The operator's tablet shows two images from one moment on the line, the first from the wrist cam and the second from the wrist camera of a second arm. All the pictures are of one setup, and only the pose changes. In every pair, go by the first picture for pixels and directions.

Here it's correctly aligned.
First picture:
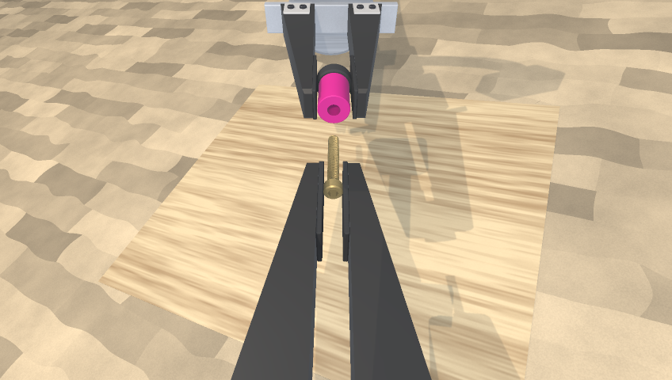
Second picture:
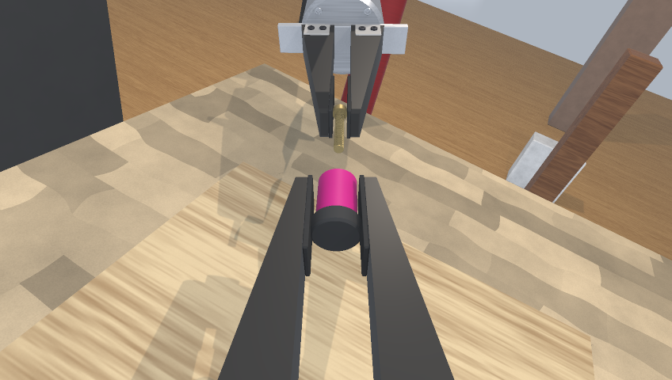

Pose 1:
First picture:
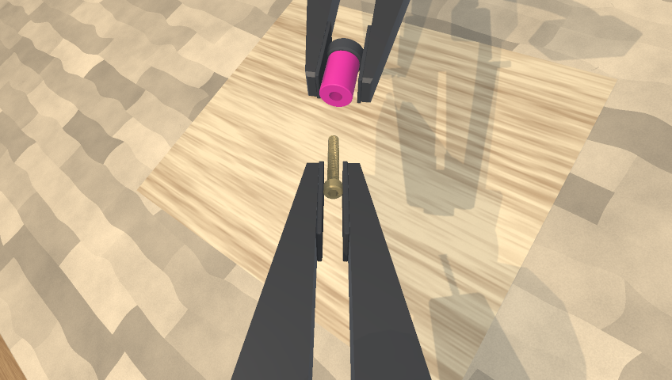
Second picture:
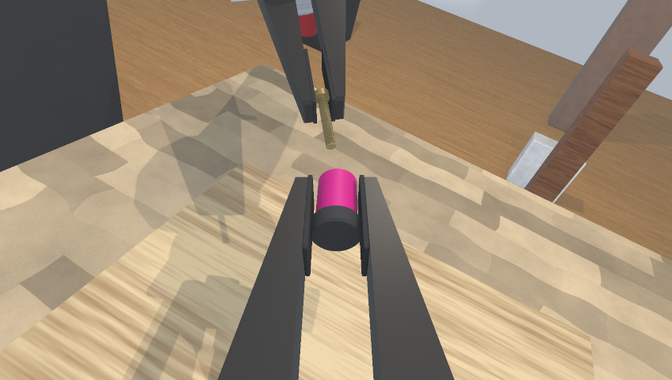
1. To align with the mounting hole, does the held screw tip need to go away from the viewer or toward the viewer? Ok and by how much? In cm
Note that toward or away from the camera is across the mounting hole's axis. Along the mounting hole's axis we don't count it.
0.07 cm away

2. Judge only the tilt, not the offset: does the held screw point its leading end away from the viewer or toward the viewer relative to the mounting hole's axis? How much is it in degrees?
19° away
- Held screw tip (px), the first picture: [333, 139]
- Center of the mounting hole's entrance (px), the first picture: [335, 96]
